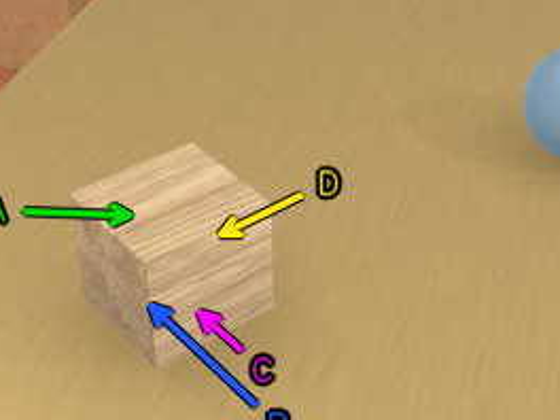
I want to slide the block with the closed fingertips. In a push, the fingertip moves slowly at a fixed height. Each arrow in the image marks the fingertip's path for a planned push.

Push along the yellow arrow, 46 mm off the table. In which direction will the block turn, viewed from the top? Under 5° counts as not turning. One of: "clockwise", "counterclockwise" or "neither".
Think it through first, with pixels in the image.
The push goes from [300, 195] to [221, 234].
In the image, it goes mostly left.
The center of mass is at [174, 251]. Projected to the push's height, it's at [171, 216].
The push's line passes below the center of mass.
Pushing left, below the center of mass, turns it clockwise.
Answer: clockwise
